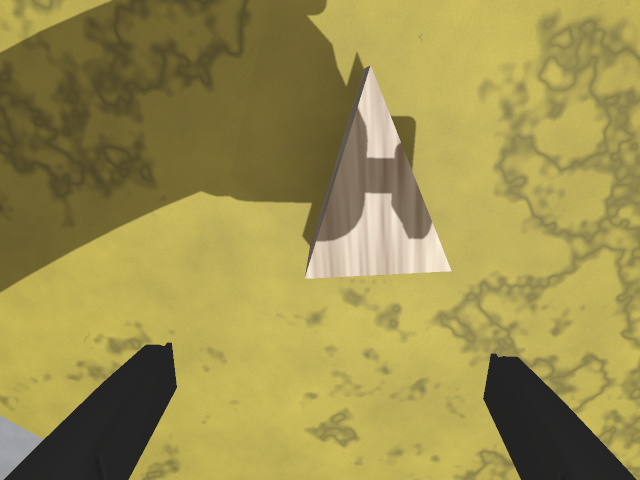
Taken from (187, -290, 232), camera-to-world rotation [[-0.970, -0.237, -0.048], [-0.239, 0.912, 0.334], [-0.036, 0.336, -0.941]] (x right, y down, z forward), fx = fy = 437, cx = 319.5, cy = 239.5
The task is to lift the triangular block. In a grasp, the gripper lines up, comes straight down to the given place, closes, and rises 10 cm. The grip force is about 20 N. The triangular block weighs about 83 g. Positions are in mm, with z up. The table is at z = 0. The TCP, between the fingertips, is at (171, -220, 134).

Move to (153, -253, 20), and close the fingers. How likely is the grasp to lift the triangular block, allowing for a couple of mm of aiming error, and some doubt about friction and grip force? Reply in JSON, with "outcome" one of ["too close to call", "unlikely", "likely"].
{"outcome": "likely"}
